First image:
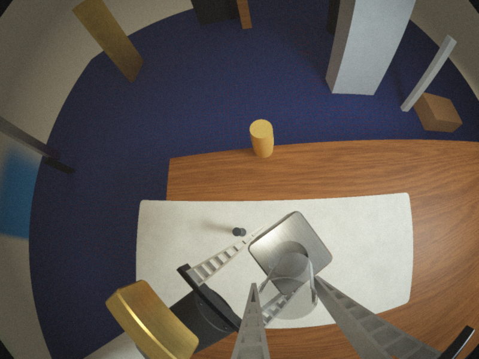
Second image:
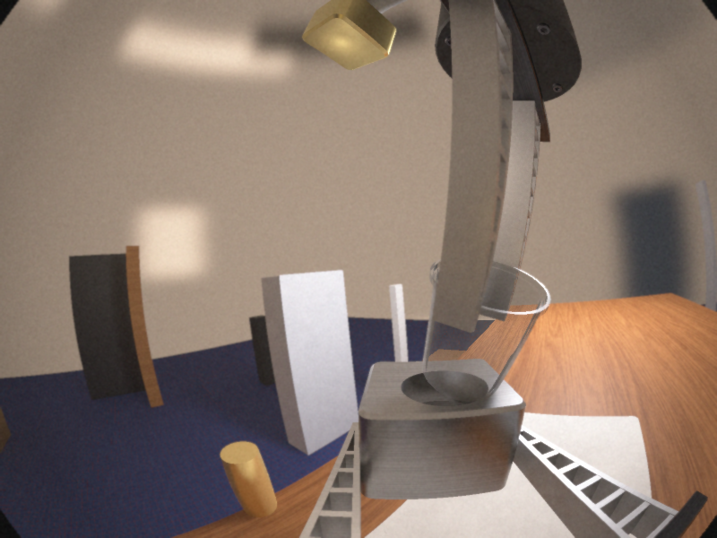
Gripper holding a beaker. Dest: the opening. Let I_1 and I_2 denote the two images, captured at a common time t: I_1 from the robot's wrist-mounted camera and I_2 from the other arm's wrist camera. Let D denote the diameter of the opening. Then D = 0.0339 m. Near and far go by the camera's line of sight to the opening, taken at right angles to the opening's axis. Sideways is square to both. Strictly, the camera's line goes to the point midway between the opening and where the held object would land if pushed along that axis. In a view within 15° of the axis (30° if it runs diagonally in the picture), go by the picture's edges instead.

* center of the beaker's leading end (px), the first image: (293, 268)
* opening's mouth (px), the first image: (288, 260)
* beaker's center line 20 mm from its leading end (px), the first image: (289, 284)
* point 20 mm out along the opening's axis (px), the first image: (292, 265)
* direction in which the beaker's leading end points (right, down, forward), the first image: [0.35, -0.10, 0.93]
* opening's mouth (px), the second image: (444, 386)
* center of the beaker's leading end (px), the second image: (462, 370)
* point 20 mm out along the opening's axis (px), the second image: (447, 336)
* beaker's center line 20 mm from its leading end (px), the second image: (477, 327)
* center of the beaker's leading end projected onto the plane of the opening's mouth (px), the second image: (461, 386)
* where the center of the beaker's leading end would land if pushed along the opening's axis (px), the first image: (291, 267)
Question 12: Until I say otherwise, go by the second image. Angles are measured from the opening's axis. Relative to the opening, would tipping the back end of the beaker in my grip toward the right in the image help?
No
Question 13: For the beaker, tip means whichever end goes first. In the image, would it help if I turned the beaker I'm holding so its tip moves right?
Yes
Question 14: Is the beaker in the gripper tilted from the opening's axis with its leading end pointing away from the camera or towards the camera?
away
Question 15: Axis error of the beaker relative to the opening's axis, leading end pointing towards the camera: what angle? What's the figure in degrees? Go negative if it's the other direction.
-22
